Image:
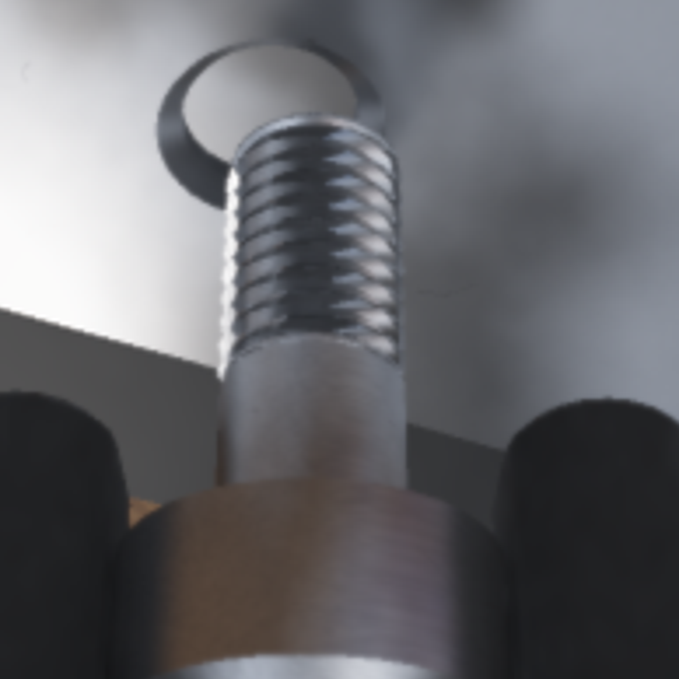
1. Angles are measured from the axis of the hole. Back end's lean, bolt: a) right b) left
b
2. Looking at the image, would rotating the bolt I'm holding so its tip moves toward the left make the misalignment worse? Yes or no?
No
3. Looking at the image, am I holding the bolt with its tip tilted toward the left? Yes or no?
No
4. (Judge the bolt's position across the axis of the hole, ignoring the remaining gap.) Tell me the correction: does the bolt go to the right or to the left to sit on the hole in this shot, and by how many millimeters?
To the left, 3 millimeters
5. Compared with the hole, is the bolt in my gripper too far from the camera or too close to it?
It's too far from the camera.
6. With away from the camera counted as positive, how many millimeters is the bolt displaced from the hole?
2 mm
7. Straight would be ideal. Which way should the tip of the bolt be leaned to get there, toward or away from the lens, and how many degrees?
Away from the lens, 7°
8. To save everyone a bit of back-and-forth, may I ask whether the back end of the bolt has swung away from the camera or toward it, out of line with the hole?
Away
